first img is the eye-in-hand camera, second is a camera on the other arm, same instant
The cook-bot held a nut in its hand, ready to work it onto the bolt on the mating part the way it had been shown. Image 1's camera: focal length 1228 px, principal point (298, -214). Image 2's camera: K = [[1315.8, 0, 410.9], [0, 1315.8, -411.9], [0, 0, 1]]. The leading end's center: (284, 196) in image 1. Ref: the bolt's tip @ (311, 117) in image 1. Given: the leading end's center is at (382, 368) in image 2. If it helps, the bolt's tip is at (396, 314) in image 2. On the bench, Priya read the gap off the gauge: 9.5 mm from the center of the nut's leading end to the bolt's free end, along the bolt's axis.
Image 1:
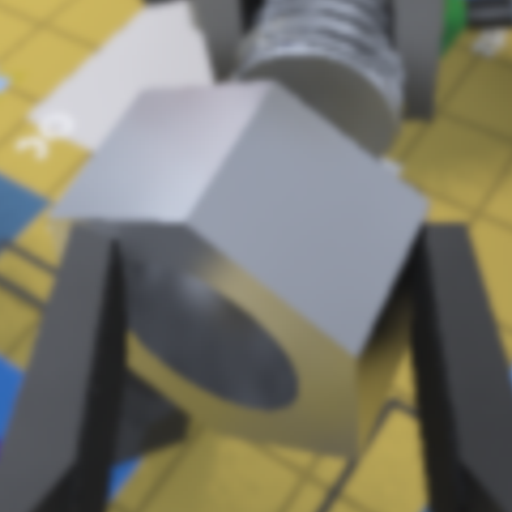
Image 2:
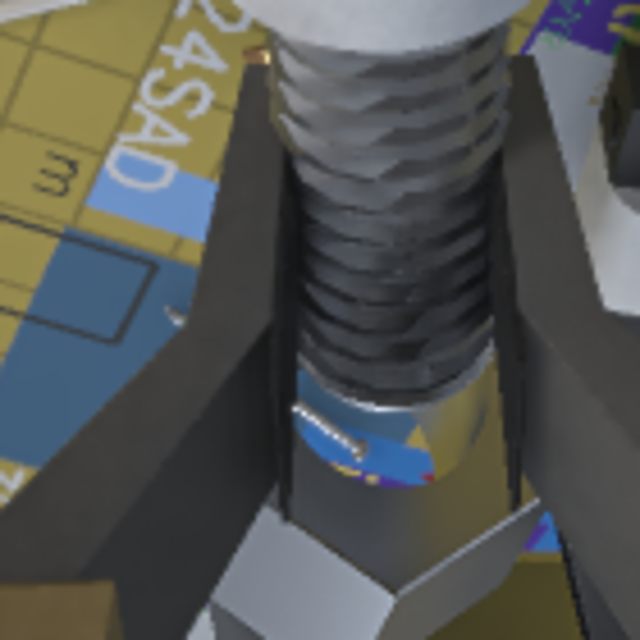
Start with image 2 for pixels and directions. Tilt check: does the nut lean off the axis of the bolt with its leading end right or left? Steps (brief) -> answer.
Leading end at (382, 368)
10 mm back along its center line: (354, 429)
If it were straight, that would be at (385, 443)
The difference has a component of 30.5 px left
At about 10.38 px/mm, that's 30.5 / 10.38 = 2.9 mm
Its rear end leans asin(2.9 / 10) = 17° that way, so its leading end points right
Final answer: right

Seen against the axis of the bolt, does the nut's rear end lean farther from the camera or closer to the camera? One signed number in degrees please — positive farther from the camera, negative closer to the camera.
7

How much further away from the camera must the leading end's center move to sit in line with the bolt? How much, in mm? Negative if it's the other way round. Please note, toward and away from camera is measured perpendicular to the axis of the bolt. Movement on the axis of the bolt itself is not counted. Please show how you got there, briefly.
Image 2: leading end at (382, 368), bolt at (396, 314)
Image 1: leading end at (284, 196), bolt at (311, 117)
Let g be the gap along the axis, d the offset away from image 2's camera, and s the offset to the right in image 2
s ≈ -1.4 mm
In image 2 it looks 4.4 mm out along the axis: 0.64 g - 0.77 d - 0.01 s = 4.4
In image 1 it looks 8.4 mm out along the axis: 0.7 g + 0.69 d - 0.15 s = 8.4
Solving: g = 9.5 mm, d = 2.2 mm
Final answer: -2.2

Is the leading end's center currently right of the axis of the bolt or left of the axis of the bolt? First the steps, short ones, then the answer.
Leading end at (382, 368), bolt at (396, 314)
Gap along the axis ≈ 9.5 mm
Pushed straight on, it lands at (380, 294)
Its miss has a component of 15.1 px left
Scale that way ≈ 11.11 px/mm
Offset = 15.1 / 11.11 = 1.4 mm
Final answer: left

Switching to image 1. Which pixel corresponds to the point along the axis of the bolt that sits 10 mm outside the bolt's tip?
(295, 186)

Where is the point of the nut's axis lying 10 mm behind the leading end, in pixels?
(237, 276)

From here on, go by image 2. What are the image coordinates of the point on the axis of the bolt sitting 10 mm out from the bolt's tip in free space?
(398, 394)

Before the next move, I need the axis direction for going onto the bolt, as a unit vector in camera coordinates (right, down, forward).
[-0.02, -0.93, -0.36]

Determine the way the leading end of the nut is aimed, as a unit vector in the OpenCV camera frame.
[0.28, -0.85, -0.44]

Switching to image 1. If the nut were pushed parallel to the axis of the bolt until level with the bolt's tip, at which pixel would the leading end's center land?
(299, 131)

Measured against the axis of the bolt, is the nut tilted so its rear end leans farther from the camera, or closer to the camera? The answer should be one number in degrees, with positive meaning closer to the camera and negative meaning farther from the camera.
-11

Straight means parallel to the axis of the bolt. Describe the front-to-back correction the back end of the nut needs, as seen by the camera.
Leaning toward the camera
